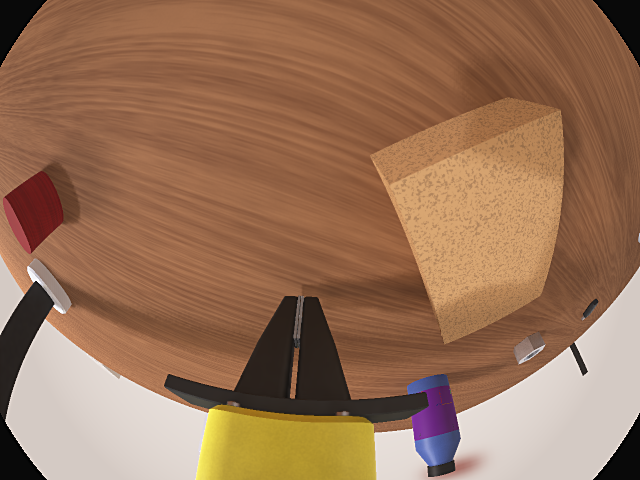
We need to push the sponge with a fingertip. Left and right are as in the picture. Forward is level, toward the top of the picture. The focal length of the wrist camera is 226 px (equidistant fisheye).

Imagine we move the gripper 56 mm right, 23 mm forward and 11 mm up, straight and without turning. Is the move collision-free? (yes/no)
no

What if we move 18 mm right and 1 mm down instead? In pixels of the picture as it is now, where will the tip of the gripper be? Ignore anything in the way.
(338, 300)
